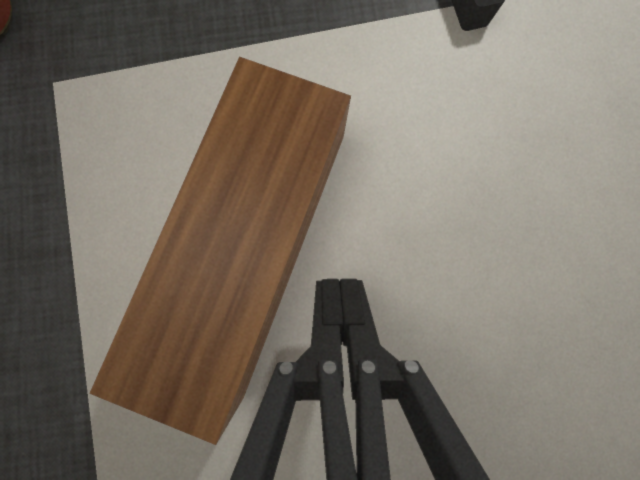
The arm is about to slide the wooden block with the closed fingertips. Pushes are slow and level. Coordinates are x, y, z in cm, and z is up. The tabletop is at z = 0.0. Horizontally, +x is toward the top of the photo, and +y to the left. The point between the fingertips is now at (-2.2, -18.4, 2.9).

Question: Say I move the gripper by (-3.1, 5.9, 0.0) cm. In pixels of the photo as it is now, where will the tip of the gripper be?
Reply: (221, 353)

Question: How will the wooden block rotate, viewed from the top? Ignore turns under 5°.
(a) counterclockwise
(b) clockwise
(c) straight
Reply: b

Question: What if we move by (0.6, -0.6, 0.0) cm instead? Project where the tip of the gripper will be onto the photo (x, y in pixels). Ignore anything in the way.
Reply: (349, 278)

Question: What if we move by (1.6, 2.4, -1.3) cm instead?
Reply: (295, 259)

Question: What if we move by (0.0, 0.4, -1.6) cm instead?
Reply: (329, 288)

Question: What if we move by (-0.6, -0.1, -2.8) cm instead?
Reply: (337, 296)

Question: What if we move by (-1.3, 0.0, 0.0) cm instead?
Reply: (339, 316)

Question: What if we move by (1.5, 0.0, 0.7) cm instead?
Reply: (339, 261)

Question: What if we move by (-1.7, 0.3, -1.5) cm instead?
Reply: (332, 318)
